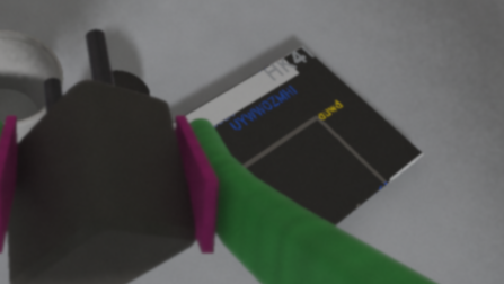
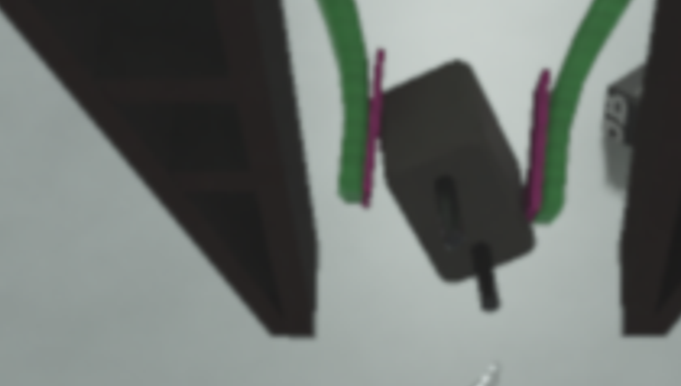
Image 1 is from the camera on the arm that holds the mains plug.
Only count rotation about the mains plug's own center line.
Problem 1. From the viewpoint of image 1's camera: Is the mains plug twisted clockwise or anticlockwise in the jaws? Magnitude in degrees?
Clockwise, 31 degrees
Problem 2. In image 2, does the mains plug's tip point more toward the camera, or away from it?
Toward
